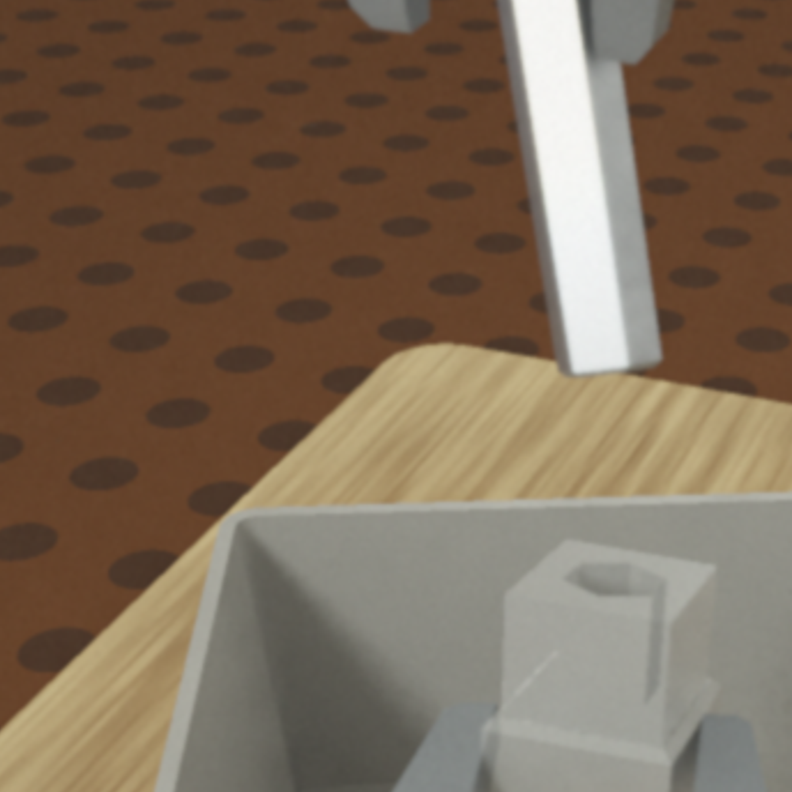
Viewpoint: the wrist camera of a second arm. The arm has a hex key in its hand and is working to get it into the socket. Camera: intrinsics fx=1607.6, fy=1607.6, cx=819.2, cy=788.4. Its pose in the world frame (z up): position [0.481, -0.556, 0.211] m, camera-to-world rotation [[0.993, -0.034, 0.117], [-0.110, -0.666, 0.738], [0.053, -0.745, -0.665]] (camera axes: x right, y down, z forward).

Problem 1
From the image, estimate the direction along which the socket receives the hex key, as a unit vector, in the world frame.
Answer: [-0.09, -0.24, -0.97]
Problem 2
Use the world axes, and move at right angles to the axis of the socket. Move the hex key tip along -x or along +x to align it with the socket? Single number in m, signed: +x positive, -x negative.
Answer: 0.0016
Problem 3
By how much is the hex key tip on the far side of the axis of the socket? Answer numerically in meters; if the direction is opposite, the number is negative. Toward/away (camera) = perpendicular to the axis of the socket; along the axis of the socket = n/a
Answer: -0.0003
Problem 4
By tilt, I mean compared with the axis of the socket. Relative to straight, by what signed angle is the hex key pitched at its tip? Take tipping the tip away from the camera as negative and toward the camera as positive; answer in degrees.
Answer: +10°
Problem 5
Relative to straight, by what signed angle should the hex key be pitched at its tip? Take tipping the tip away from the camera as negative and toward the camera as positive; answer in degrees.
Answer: -10°
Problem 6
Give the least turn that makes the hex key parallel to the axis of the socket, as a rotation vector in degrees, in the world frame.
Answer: [10, 11, -4]
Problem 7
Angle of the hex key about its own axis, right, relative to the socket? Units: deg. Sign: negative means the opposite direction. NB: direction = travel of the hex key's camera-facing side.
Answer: -23
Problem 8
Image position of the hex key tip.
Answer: [610, 371]
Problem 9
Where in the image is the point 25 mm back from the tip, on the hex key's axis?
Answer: [566, 79]
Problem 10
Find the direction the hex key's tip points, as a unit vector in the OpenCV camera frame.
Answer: [0.11, 0.94, 0.31]
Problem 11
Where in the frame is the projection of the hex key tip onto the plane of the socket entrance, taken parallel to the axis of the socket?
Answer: [599, 579]
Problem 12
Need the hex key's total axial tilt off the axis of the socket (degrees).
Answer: 16°
